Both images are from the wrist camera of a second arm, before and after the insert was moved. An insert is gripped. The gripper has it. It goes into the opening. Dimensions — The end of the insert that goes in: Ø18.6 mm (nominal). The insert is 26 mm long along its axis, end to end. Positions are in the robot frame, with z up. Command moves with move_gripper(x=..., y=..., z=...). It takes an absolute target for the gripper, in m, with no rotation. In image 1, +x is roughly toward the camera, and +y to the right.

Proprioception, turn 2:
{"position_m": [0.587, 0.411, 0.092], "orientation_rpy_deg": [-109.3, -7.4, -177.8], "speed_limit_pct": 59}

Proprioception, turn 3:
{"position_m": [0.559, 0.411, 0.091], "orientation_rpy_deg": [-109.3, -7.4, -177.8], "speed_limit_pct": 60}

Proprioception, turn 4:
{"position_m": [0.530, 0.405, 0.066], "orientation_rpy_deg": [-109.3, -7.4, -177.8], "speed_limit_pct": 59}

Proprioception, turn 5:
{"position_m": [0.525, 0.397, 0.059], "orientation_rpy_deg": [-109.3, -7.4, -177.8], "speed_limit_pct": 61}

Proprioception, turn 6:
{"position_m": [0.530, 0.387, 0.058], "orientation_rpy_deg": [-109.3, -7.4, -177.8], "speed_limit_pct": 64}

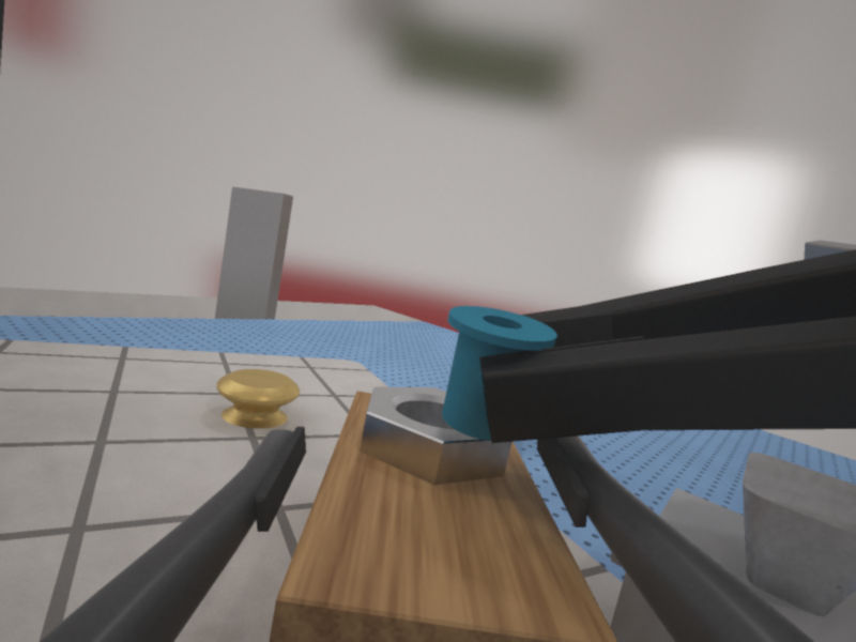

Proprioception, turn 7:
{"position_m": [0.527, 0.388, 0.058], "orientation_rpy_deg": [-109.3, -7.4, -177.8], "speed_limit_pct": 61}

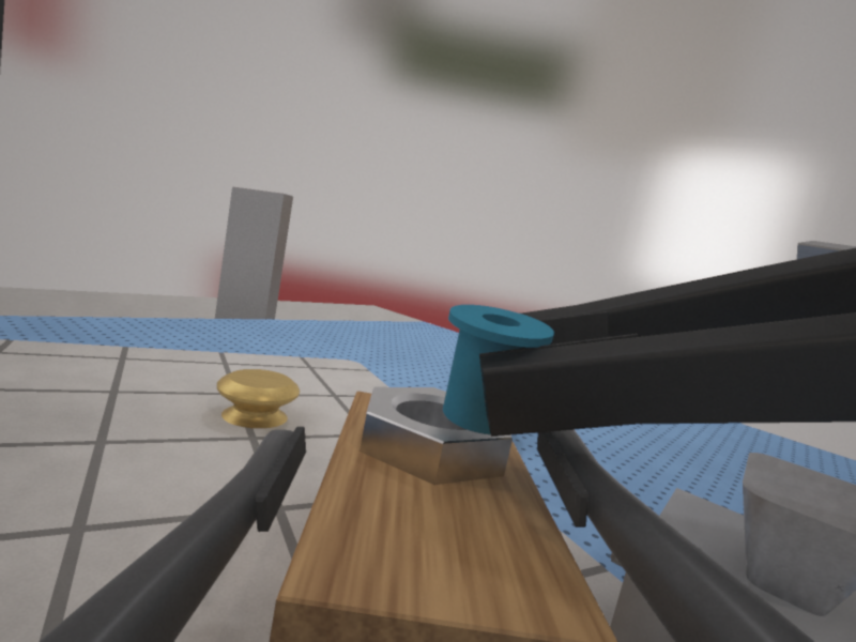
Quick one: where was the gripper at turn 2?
[0.587, 0.411, 0.092]
